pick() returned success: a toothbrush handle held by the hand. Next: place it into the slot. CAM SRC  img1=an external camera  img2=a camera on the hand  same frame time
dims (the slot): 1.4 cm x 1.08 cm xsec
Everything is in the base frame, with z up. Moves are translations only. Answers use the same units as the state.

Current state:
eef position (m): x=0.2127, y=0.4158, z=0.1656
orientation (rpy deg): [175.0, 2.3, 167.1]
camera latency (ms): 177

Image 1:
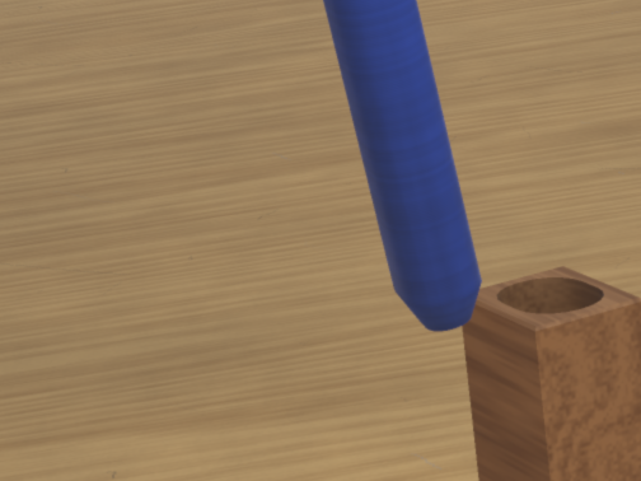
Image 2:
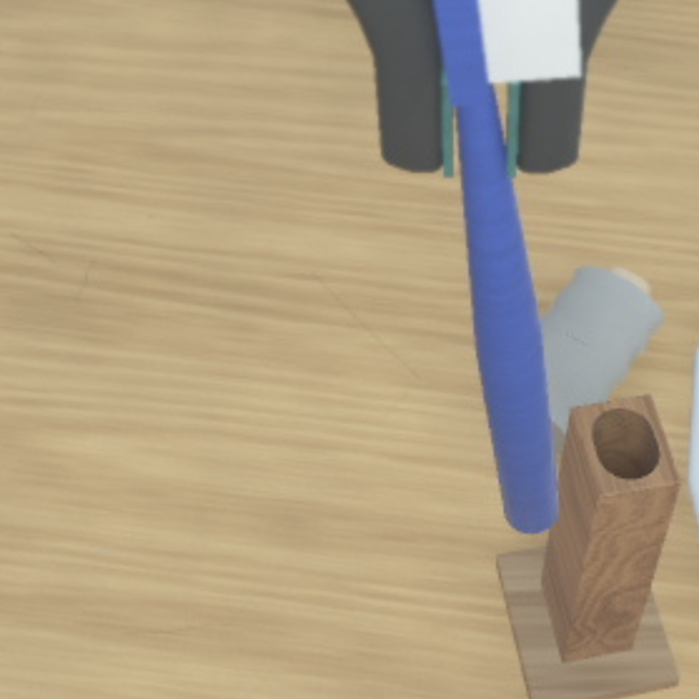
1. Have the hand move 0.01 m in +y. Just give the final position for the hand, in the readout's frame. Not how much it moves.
x=0.2127, y=0.4258, z=0.1656
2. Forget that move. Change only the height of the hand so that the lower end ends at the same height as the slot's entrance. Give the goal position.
x=0.2127, y=0.4158, z=0.1605
